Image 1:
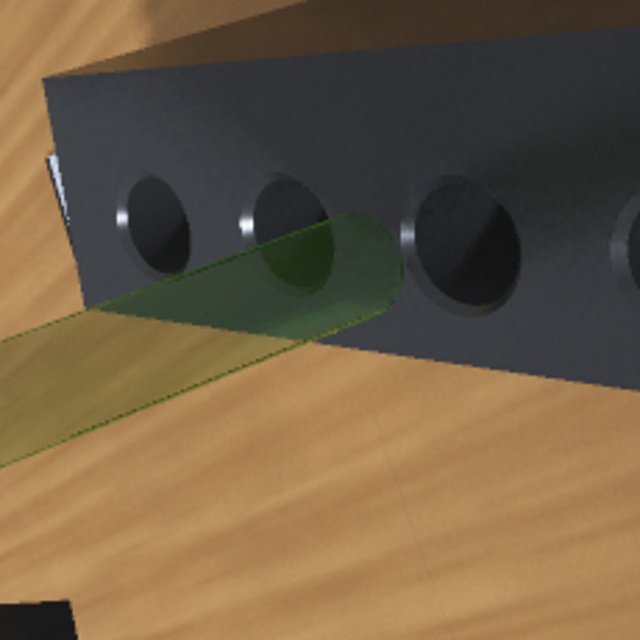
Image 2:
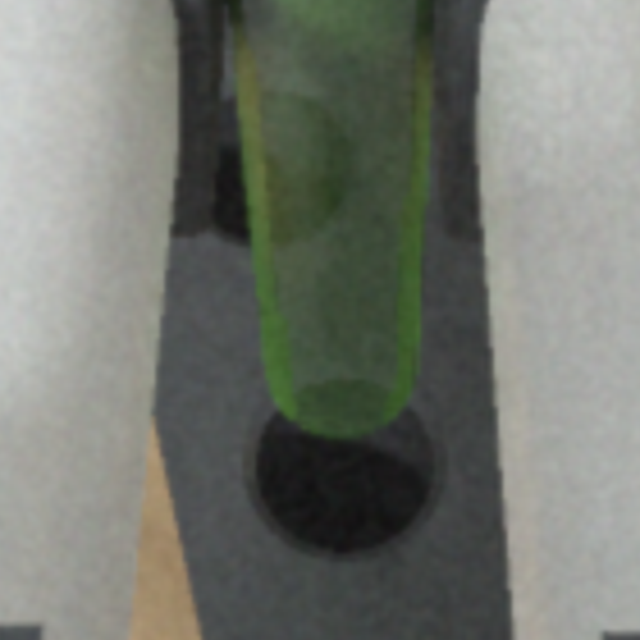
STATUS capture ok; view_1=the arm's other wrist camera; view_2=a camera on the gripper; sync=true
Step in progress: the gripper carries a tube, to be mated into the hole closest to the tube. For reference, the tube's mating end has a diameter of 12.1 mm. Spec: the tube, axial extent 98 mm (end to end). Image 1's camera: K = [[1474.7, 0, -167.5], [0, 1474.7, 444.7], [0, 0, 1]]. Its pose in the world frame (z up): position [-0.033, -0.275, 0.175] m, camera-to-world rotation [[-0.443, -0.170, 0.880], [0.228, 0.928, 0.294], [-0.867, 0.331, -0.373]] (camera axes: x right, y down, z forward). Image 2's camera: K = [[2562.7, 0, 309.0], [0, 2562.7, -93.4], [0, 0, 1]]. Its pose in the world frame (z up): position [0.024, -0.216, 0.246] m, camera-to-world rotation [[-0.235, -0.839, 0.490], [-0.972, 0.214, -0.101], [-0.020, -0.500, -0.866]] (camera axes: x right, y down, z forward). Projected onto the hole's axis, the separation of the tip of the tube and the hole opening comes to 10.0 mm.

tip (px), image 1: (365, 262)
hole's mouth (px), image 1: (458, 246)
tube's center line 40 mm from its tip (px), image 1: (83, 372)
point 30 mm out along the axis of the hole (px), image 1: (258, 326)
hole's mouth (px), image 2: (344, 459)
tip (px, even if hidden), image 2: (341, 367)
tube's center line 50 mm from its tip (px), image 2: (334, 88)
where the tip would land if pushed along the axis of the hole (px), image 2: (342, 409)
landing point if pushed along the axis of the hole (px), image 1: (428, 237)
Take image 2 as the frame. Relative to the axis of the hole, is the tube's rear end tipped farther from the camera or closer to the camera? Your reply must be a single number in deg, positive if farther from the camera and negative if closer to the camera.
0
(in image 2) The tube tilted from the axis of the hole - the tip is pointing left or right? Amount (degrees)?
0°
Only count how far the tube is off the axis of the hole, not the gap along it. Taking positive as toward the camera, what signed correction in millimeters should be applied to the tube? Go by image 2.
+4 mm
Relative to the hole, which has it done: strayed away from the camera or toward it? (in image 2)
away
